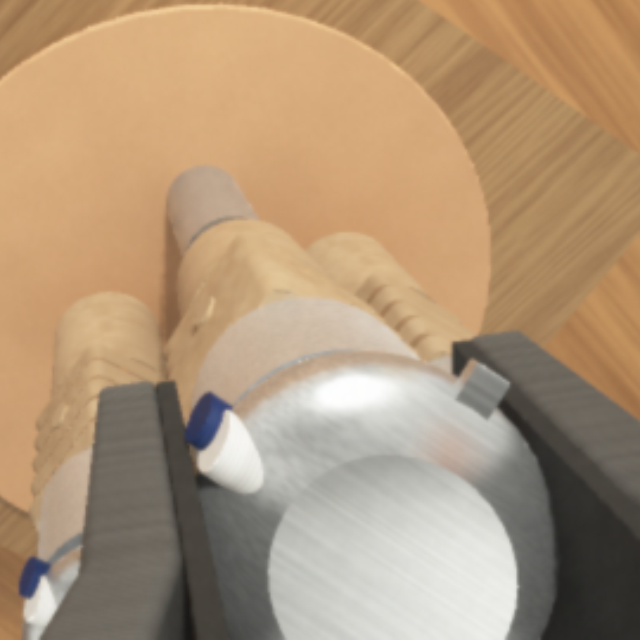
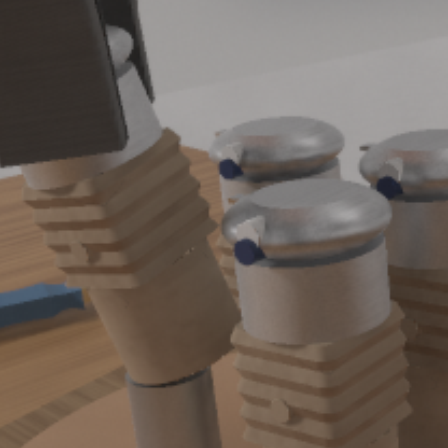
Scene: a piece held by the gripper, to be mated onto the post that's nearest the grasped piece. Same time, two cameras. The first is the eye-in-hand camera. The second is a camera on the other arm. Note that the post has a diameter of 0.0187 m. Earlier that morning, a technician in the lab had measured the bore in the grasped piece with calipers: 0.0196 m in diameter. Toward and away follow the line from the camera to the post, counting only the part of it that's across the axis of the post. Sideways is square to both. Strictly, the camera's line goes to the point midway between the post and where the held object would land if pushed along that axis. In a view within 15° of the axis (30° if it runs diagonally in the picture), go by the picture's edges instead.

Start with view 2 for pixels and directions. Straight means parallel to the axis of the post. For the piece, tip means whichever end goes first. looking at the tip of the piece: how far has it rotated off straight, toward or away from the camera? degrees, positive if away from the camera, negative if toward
+2°
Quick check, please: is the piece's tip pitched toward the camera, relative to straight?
No
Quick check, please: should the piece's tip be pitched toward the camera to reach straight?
Yes
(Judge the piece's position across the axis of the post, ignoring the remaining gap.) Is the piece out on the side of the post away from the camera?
Yes
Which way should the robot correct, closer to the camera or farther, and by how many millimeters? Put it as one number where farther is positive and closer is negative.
-1 mm
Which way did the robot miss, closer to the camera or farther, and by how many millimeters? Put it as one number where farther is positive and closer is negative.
+1 mm
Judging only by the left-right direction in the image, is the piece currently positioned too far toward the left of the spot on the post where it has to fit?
No
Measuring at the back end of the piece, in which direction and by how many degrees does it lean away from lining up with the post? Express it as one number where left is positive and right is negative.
+15°
